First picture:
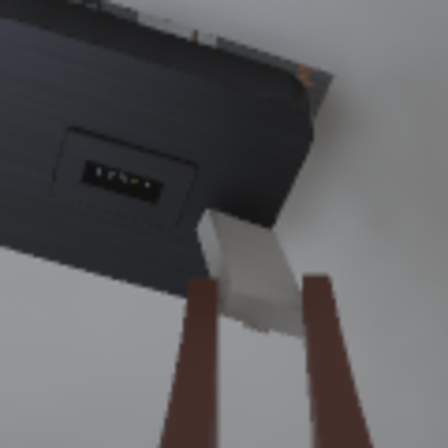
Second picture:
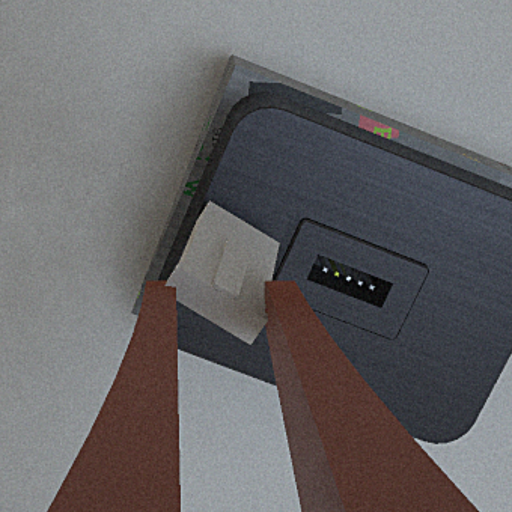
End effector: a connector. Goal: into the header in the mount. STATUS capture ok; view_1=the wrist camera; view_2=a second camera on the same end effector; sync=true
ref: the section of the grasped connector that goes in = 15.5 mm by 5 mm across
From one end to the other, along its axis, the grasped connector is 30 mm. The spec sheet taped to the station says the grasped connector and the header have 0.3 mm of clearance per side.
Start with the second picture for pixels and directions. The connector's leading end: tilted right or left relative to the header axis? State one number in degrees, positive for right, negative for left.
12
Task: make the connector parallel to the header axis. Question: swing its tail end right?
yes
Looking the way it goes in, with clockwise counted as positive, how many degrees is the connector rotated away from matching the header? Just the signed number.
+8
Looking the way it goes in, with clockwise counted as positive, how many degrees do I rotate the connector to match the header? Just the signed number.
-8
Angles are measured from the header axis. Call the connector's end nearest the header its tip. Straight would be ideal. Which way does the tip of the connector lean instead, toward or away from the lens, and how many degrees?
Toward the lens, 2°
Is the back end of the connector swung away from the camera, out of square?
Yes
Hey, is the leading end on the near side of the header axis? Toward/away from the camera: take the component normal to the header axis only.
yes
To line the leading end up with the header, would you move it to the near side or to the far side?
far side
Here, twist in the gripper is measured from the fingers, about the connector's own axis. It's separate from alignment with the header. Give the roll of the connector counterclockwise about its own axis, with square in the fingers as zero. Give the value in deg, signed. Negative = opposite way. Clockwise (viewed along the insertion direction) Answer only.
-29
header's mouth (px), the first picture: (122, 182)
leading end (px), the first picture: (235, 229)
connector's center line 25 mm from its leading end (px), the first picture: (261, 299)
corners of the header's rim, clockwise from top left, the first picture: (87, 160), (164, 183), (156, 204), (80, 182)
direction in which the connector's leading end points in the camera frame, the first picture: [-0.21, -0.42, 0.88]
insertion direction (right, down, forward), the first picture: [-0.03, -0.52, 0.85]
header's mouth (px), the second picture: (349, 281)
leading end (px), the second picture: (238, 231)
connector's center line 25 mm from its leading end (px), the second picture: (218, 292)
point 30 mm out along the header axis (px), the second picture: (380, 349)
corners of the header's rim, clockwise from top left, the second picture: (317, 254), (393, 283), (381, 308), (306, 279)
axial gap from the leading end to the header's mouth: 1.9 mm
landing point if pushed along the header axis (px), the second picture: (237, 227)
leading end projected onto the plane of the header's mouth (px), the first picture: (235, 223)
